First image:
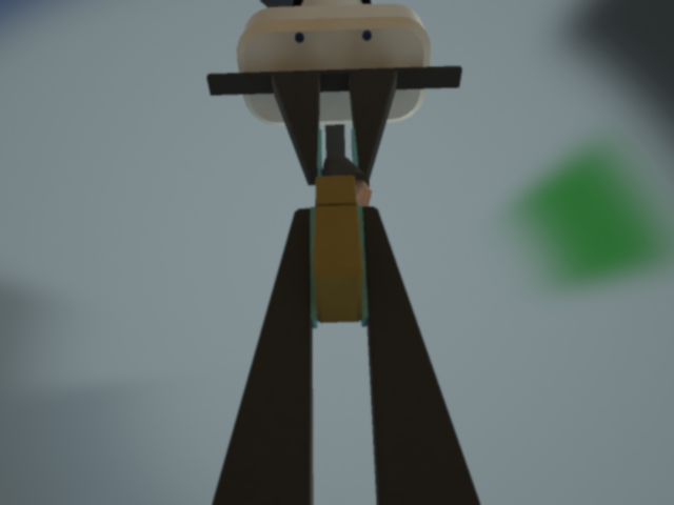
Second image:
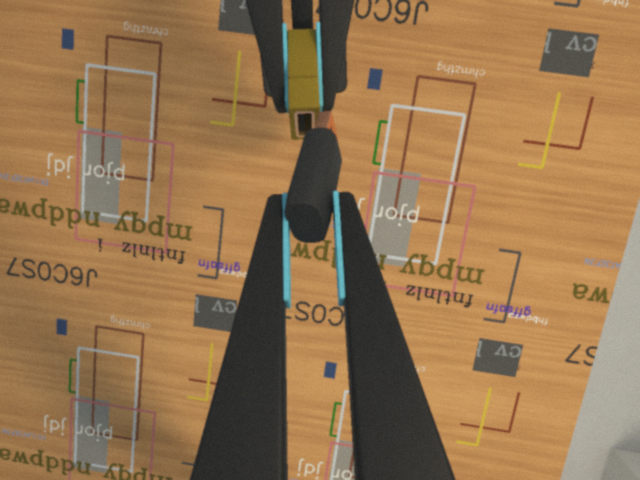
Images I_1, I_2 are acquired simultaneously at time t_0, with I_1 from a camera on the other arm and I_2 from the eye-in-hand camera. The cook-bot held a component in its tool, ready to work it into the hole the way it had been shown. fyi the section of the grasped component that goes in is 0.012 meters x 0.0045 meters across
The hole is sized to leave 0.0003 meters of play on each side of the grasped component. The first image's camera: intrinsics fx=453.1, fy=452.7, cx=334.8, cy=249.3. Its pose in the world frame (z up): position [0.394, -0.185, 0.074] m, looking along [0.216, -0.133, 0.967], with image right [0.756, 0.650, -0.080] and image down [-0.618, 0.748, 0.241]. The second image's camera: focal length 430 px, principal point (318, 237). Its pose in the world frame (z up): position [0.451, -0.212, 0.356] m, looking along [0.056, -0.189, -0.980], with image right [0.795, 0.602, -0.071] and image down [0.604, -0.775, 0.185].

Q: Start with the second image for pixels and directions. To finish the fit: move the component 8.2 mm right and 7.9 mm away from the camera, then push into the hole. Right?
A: No. That move goes the wrong way. Swing the component's back end 11° right and 18° away from the camera, pivoting on its tip. Turn it 15° clockwise, as seen from its back end. Shift the component 8.2 mm left and 7.9 mm away from the camera. Then slide it straight in.
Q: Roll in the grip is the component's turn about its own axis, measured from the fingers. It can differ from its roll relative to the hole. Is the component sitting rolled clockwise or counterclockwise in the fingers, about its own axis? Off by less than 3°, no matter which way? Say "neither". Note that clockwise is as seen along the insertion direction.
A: counterclockwise
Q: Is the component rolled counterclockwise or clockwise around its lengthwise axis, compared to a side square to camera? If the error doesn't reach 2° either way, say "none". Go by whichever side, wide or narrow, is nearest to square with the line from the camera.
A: counterclockwise
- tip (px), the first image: (361, 207)
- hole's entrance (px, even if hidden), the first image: (335, 201)
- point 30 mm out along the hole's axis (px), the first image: (334, 149)
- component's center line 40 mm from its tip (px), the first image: (336, 175)
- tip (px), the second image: (328, 126)
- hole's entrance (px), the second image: (304, 124)
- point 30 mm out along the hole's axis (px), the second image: (307, 198)
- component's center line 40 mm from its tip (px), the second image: (308, 210)
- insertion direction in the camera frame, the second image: [-0.04, -0.92, 0.40]
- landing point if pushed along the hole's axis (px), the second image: (327, 108)
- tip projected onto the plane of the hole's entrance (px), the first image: (363, 222)
